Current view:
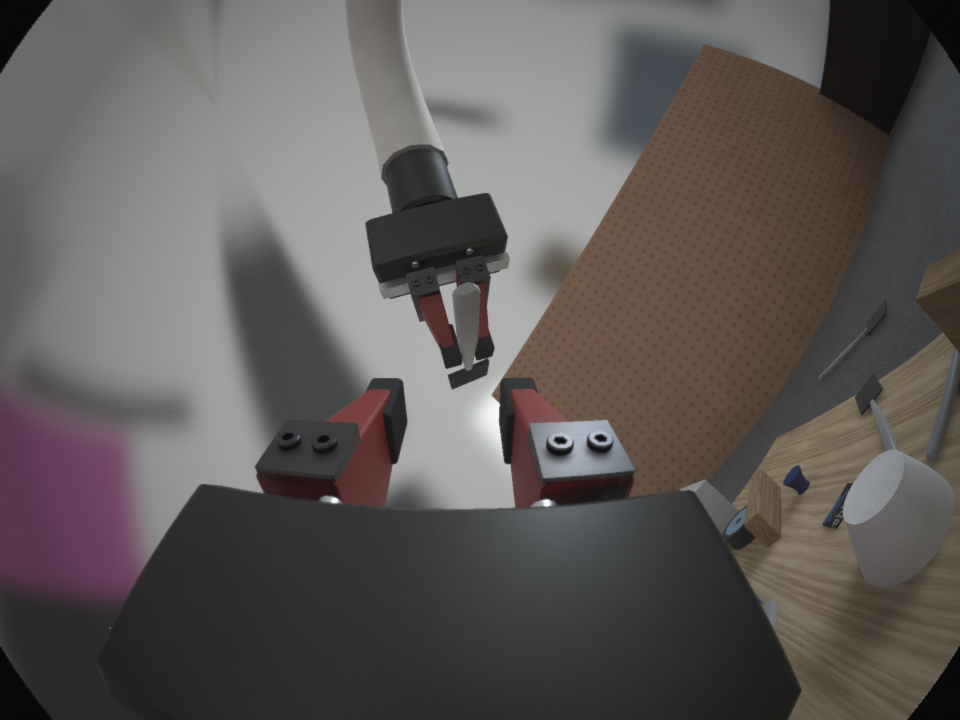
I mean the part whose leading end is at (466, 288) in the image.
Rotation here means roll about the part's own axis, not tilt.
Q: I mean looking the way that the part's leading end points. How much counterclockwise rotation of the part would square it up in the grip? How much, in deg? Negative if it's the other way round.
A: 7

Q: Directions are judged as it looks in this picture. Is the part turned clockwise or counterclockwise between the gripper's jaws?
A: counterclockwise

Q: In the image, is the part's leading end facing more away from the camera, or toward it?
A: toward
